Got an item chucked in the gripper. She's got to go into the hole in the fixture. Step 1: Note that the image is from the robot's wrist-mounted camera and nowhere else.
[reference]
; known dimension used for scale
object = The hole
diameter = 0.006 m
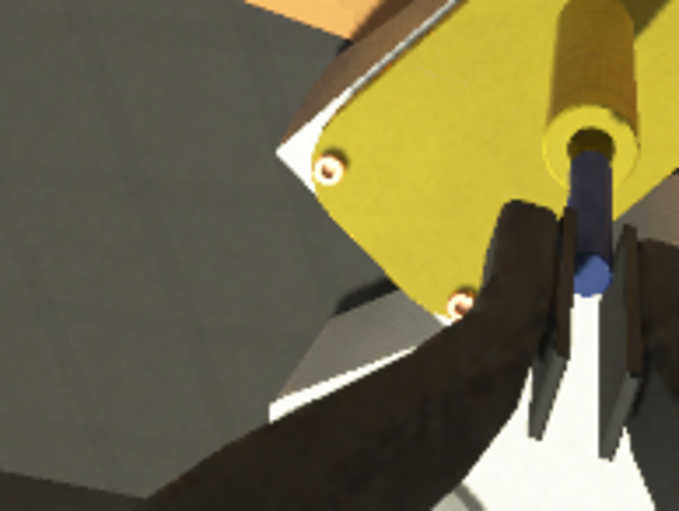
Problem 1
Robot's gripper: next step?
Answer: It's lined up and straight, so push it straight in.
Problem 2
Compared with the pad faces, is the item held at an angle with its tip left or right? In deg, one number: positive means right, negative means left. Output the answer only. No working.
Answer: 0
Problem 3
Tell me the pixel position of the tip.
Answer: (590, 170)
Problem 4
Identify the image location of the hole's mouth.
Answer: (591, 149)
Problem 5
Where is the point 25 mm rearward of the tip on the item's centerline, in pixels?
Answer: (588, 264)
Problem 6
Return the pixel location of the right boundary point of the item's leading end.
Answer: (612, 170)
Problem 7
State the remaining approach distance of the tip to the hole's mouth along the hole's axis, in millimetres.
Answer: 6.7 mm
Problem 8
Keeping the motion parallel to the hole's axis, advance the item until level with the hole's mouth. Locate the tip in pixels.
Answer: (591, 149)
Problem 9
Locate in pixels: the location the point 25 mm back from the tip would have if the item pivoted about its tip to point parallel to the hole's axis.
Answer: (588, 264)
